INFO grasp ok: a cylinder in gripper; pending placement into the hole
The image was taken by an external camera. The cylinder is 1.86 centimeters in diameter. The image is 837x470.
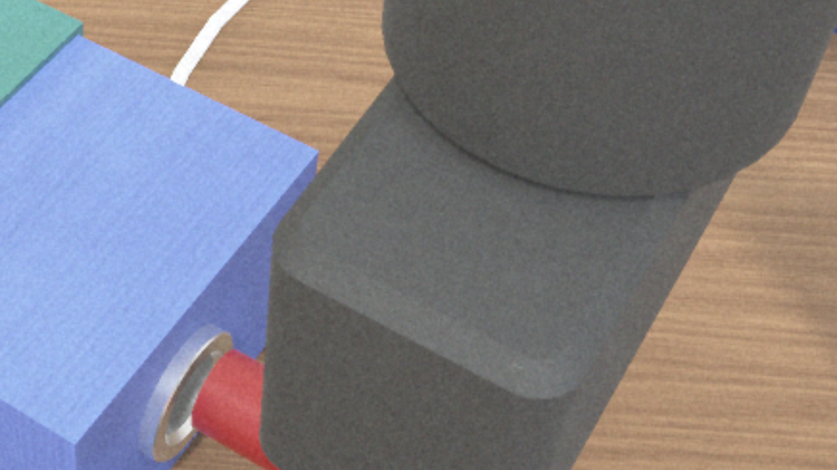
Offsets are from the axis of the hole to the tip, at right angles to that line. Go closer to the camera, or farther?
Farther.

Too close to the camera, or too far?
Too close.

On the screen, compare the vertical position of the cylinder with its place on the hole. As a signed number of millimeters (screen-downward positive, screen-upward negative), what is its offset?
-4 mm

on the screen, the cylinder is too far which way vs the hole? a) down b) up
b

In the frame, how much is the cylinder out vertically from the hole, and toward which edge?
4 mm, toward the top edge
